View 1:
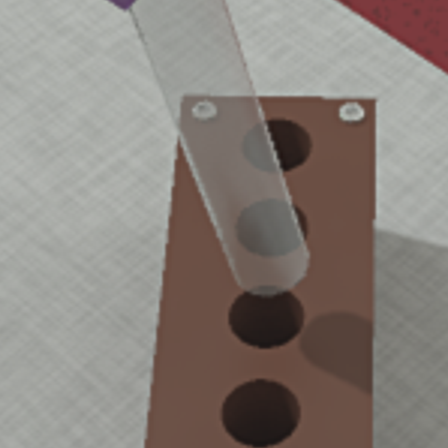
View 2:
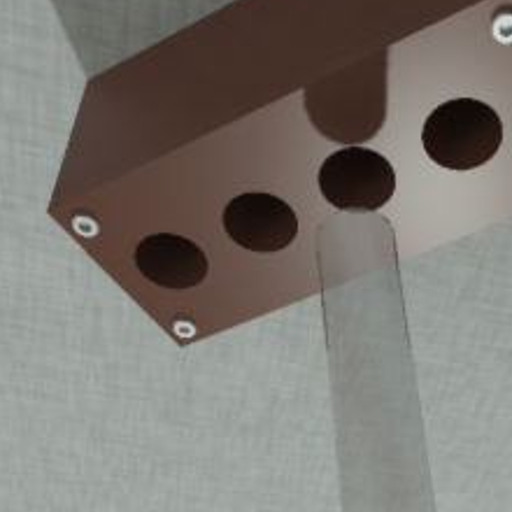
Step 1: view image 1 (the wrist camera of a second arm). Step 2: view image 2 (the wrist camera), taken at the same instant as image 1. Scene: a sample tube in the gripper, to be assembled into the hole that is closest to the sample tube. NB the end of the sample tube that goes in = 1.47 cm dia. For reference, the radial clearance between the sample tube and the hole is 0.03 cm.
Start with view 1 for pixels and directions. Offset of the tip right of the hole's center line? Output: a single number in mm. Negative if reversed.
2
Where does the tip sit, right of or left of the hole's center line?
right
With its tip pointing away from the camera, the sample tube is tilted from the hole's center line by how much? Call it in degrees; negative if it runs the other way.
1
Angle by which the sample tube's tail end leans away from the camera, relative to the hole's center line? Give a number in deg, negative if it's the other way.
-1
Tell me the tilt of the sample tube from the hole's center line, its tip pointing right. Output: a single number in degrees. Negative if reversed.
10
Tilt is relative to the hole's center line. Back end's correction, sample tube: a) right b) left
a
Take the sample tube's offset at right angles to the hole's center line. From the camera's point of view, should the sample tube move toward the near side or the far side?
Toward the far side.
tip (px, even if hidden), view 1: [271, 266]
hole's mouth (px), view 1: [266, 316]
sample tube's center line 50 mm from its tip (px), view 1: [210, 97]
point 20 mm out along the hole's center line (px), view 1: [262, 257]
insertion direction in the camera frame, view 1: [0.03, 0.57, 0.82]
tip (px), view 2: [354, 234]
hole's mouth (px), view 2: [357, 181]
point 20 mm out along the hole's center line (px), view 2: [355, 249]
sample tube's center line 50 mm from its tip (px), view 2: [384, 470]
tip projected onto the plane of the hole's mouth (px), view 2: [355, 173]
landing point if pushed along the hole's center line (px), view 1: [274, 319]
